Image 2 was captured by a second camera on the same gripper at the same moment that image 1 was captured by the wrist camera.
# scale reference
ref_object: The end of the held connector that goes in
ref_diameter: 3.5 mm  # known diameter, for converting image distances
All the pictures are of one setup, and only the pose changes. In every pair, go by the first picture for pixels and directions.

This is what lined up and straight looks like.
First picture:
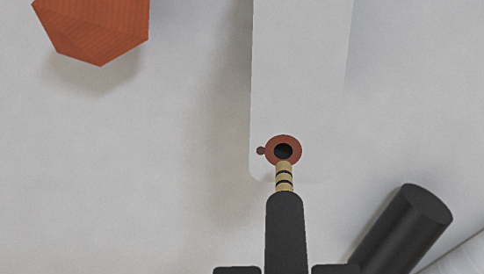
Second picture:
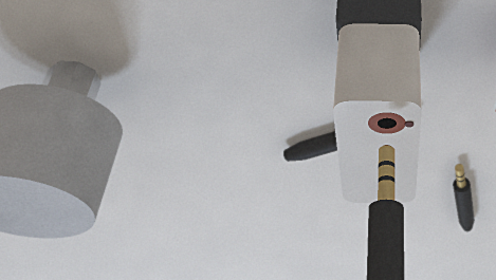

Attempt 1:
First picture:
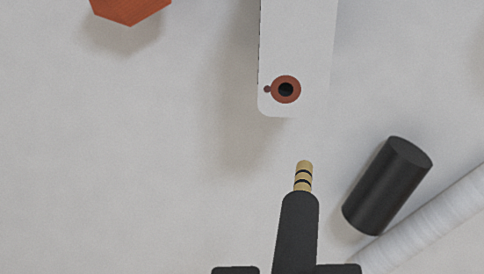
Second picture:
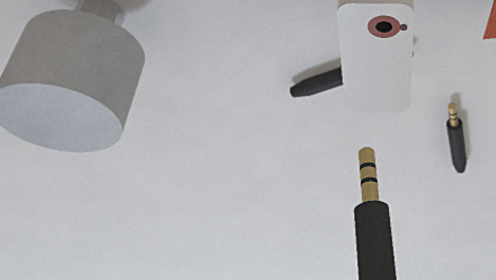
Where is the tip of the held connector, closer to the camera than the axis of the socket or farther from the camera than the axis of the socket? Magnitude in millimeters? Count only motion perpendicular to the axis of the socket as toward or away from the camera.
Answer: Farther, 1 mm

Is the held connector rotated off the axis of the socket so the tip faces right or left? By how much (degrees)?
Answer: Right, 6°
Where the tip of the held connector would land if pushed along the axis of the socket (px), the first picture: (298, 93)
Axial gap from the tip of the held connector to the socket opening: 37 mm
